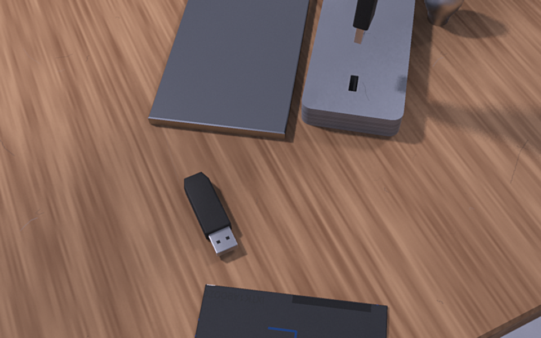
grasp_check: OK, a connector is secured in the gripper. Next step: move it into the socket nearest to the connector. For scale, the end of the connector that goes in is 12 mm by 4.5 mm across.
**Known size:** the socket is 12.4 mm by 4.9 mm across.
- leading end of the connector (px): (360, 36)
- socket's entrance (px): (353, 83)
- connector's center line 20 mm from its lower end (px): (365, 9)
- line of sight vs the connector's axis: 45°
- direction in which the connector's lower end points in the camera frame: [-0.02, 0.52, 0.85]
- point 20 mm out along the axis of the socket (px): (356, 60)
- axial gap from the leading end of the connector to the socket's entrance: 29.8 mm
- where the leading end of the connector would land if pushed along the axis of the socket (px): (355, 71)
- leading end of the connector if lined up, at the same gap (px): (358, 48)
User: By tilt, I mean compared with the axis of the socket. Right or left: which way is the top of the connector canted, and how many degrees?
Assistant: Right, 3 degrees
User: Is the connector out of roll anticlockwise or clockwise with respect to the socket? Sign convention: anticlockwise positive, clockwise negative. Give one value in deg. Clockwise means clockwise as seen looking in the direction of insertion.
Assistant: -10
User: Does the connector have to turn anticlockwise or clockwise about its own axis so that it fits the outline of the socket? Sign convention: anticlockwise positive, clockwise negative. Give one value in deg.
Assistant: 10
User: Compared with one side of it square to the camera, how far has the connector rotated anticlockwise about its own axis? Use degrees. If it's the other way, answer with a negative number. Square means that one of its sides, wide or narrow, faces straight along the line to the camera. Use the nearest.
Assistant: -8
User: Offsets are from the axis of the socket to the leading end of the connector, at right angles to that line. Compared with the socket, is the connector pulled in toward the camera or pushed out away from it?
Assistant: Pushed out
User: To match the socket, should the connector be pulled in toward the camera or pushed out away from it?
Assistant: Pulled in
